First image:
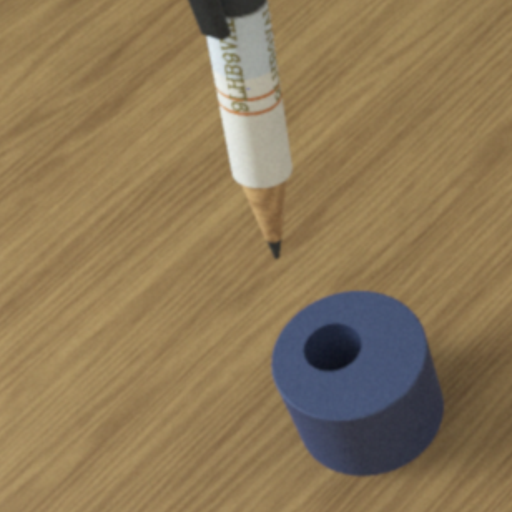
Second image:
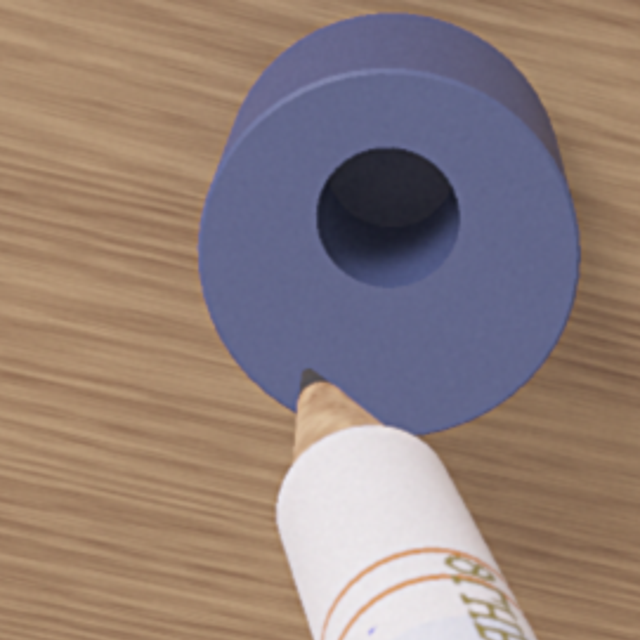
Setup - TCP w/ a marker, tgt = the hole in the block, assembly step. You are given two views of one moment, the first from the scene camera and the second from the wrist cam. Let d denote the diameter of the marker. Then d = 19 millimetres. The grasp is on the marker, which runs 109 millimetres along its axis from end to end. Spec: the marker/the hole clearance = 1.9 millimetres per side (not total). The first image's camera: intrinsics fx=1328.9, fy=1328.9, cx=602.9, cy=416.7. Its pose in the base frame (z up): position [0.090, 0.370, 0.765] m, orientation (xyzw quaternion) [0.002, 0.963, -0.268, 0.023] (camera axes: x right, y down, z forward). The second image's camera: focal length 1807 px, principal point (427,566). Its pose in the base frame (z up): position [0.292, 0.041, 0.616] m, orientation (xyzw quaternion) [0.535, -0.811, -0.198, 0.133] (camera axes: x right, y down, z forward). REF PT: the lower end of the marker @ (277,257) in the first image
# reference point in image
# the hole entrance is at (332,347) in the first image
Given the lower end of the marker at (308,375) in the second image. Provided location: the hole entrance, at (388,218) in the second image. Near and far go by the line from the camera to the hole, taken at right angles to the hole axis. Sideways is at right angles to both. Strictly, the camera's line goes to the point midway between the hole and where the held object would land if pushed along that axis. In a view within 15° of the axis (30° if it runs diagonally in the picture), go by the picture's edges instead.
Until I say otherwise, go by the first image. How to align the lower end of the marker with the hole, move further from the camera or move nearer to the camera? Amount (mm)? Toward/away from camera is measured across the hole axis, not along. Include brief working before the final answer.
The first image: leading end at (277,257), hole at (332,347)
The second image: leading end at (308,375), hole at (388,218)
Let g be the gap along the axis, d the offset away from the first image's camera, and s the offset to the right in the first image
s ≈ -6.6 mm
In the first image it looks 35.5 mm out along the axis: 0.6 g + 0.8 d + 0.01 s = 35.5
In the second image it looks 19.8 mm out along the axis: 0.29 g - 0.75 d + 0.6 s = 19.8
Solving: g = 67.0 mm, d = -5.8 mm
Answer: Further, 5.8 mm
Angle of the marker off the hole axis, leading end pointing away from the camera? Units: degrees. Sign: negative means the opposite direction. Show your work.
Leading end at (277,257)
50 mm back along its center line: (257,138)
If it were straight, that would be at (236,159)
The difference has a component of 15.4 px further from the camera
At about 2.31 px/mm, that's 15.4 / 2.31 = 6.7 mm
Its tail end leans asin(6.7 / 50) = 8° that way, so its leading end points nearer to the camera
Answer: -8
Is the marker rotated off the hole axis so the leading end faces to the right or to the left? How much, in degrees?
Left, 10°
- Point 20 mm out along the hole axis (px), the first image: (321,317)
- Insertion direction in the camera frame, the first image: [0.04, 0.52, 0.86]
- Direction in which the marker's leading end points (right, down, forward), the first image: [-0.06, 0.67, 0.74]
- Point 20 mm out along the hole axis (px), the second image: (385,258)
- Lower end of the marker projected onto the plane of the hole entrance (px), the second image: (332,217)
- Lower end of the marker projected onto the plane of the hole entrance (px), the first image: (321,364)
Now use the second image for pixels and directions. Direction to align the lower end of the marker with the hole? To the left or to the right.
Right
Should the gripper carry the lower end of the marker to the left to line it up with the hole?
No
